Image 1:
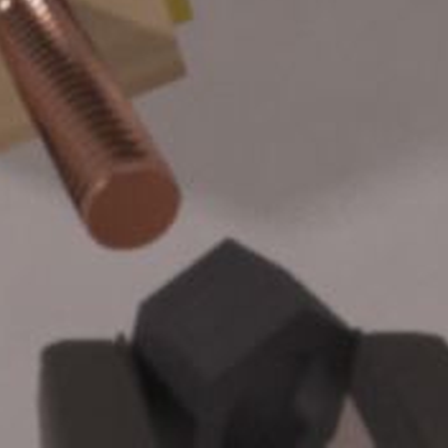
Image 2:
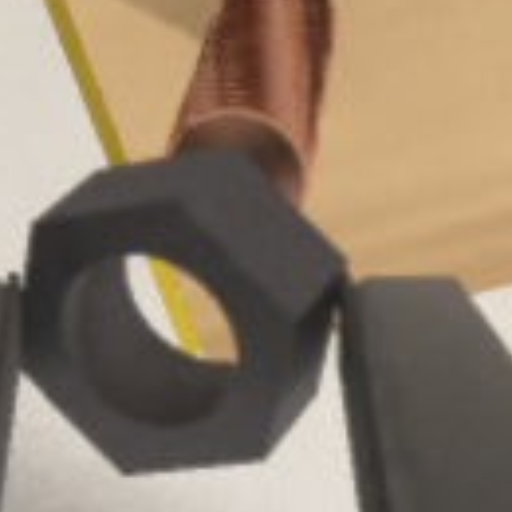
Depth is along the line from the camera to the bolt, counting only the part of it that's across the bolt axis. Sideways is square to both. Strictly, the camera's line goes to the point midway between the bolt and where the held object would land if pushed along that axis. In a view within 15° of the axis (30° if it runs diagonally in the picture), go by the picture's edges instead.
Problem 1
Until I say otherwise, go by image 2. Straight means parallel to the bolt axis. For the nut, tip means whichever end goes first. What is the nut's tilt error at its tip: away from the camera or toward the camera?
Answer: The tip is off by 4° toward the camera.

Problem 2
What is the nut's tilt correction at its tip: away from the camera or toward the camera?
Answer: The tip needs 4° away from the camera.

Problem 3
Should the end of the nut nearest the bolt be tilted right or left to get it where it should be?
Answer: left

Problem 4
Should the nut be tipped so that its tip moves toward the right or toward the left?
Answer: Its tip should move toward the left.
